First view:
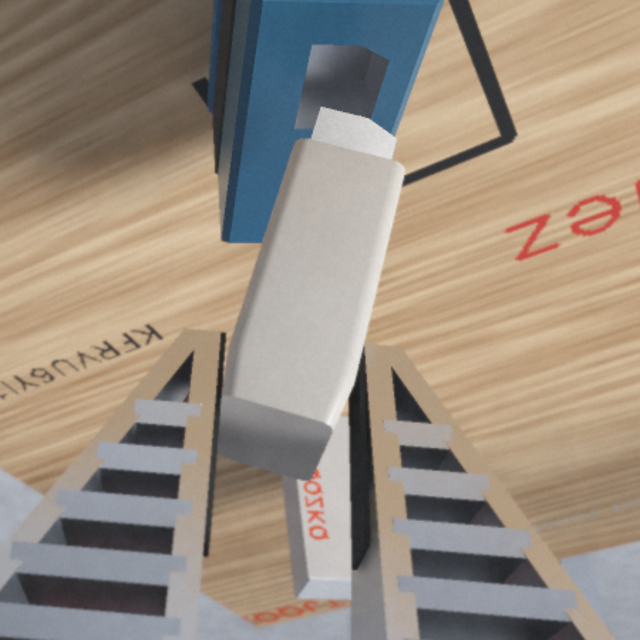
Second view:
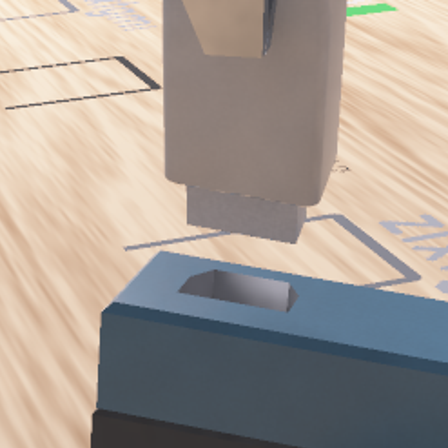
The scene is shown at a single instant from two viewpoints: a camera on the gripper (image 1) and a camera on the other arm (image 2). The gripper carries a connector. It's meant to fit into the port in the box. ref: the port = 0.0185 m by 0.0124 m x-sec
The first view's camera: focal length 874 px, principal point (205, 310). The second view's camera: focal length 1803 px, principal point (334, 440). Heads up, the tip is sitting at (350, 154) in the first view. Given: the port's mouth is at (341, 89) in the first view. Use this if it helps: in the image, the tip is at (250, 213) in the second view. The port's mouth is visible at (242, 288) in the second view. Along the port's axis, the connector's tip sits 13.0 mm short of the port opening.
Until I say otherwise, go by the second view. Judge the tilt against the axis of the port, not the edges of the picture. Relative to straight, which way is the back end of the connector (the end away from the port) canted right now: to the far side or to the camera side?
Camera side
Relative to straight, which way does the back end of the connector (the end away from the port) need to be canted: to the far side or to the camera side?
Far side
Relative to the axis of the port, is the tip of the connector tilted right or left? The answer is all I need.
right
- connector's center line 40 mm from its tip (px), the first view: (285, 385)
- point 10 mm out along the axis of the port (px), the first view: (348, 138)
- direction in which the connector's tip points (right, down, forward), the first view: [0.29, -0.84, 0.47]
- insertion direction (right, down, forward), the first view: [-0.03, -0.87, 0.49]
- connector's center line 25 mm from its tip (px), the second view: (253, 80)
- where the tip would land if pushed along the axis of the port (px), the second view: (243, 289)
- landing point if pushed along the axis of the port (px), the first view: (341, 90)
